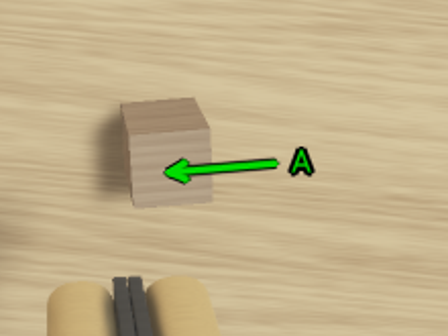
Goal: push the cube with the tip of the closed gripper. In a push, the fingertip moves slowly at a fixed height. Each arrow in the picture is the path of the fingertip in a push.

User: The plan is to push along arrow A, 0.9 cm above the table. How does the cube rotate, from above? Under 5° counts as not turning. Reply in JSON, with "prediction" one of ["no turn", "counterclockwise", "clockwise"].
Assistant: {"prediction": "clockwise"}

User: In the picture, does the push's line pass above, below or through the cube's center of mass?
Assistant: Below it

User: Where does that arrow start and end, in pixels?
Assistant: From (274, 163) to (169, 172)
